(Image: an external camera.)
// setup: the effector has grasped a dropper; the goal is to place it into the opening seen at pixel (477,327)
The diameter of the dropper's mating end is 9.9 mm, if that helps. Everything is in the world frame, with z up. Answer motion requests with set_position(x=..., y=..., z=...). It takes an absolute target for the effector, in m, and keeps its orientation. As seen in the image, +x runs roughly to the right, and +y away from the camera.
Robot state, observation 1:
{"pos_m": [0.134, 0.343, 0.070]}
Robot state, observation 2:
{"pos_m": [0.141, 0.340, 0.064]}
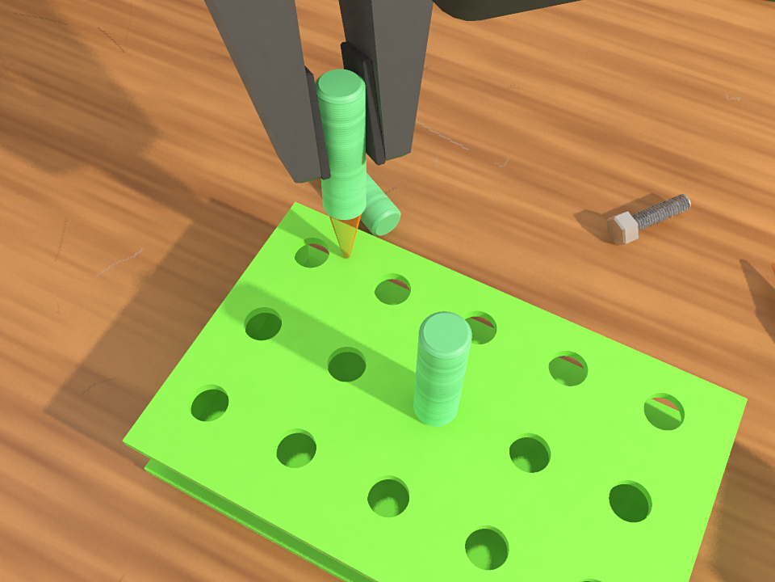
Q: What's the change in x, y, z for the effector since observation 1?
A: [0.007, -0.003, -0.006]
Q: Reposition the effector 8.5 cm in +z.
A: set_position(x=0.141, y=0.340, z=0.149)
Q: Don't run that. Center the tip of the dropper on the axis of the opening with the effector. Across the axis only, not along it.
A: set_position(x=0.178, y=0.318, z=0.064)
